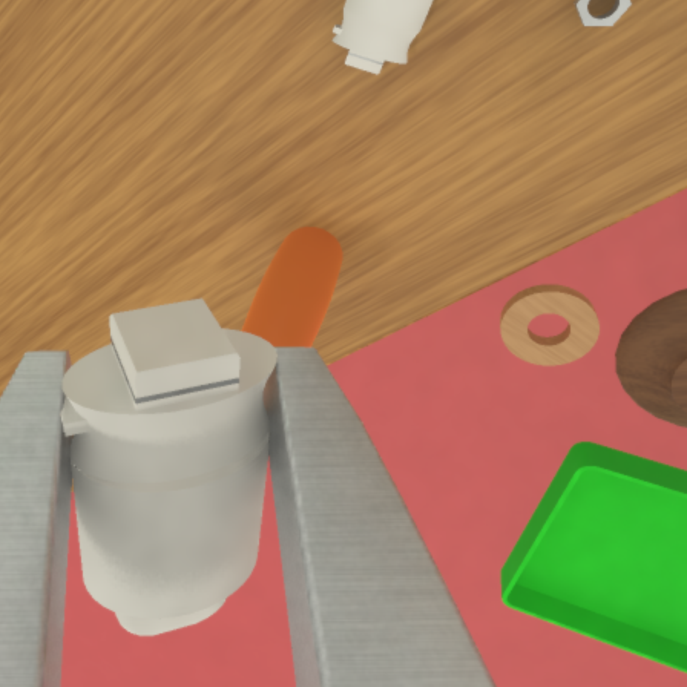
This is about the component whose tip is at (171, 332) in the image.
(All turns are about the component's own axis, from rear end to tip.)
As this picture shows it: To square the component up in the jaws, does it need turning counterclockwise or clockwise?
Clockwise

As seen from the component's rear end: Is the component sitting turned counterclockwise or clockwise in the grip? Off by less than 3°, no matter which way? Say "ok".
Clockwise

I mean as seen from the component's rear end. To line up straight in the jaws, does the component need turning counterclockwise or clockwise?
Counterclockwise

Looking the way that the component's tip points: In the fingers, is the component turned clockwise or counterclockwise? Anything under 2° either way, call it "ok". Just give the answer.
Clockwise
